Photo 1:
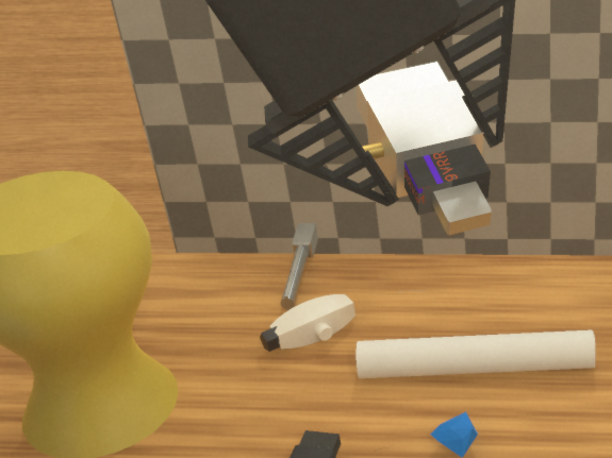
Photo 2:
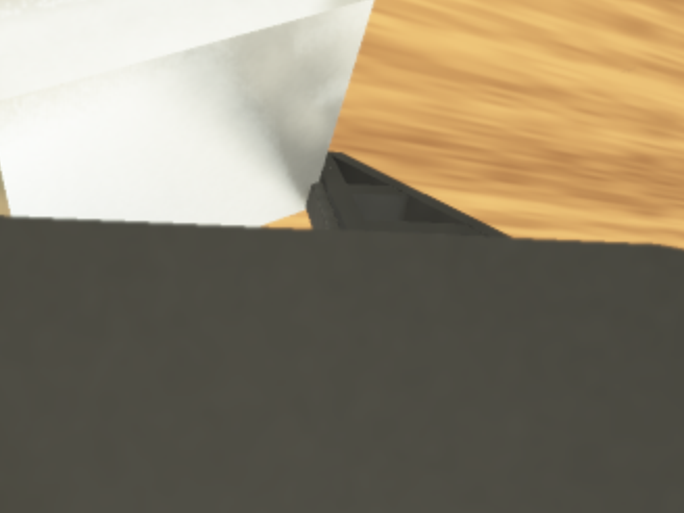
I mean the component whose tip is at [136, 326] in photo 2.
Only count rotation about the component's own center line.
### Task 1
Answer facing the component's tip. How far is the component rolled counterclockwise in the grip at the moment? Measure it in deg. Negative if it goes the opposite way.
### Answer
-25
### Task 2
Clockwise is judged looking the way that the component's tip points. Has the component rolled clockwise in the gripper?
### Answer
No
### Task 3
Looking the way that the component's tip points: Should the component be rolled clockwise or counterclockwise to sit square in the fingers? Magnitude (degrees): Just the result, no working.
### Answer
25° clockwise
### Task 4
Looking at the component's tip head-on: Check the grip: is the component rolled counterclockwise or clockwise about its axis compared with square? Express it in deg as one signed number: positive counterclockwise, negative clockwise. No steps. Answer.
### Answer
-25
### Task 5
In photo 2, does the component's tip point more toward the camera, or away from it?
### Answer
Away
